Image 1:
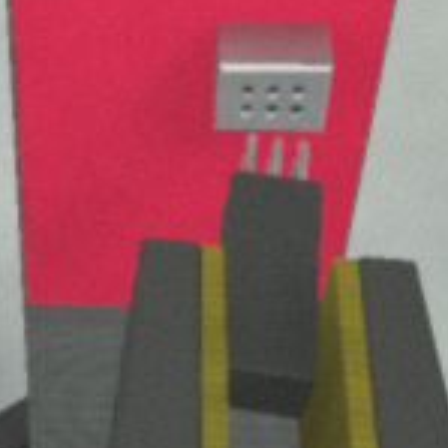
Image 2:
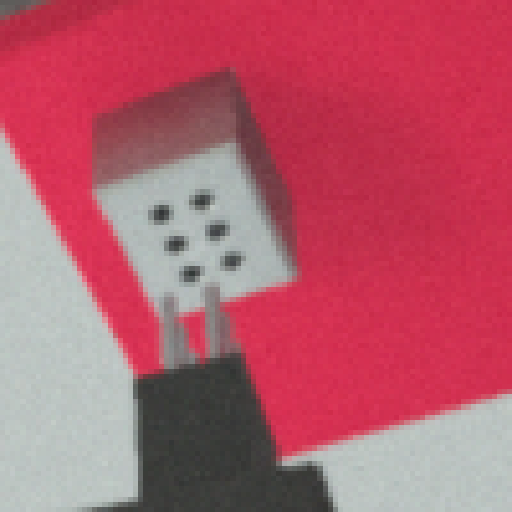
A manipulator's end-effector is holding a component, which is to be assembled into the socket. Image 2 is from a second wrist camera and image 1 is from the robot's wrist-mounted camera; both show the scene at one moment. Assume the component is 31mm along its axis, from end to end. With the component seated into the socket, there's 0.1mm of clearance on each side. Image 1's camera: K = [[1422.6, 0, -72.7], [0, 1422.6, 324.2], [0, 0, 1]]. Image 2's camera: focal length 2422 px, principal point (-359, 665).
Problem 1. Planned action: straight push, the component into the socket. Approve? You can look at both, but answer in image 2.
No. Swing the component's back end 5 deg nearer to the camera, pivoting on its tip. Roll it 5 deg anticlockwise, as seen from its back end. Then slide it straight in.

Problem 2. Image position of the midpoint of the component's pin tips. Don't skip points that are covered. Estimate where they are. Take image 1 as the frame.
(275, 150)

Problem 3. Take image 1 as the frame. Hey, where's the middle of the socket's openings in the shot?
(272, 100)

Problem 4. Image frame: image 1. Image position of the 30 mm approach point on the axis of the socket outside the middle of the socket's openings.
(284, 320)

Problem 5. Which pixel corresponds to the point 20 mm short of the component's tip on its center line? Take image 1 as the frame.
(264, 297)

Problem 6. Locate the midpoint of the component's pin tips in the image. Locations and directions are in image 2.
(200, 323)

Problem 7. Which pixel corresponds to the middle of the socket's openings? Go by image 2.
(197, 239)

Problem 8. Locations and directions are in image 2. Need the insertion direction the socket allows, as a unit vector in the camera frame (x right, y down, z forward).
[0.12, -0.76, 0.64]

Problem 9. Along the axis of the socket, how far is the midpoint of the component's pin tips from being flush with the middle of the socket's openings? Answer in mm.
7.6 mm

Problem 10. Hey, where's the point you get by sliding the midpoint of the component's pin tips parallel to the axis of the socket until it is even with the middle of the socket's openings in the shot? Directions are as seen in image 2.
(197, 239)

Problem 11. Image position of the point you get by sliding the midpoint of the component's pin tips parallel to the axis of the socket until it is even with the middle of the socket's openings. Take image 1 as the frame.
(272, 100)

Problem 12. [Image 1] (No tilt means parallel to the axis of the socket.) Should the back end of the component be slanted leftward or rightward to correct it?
It should be slanted rightward.

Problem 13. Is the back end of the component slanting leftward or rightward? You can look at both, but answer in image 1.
It slants leftward.
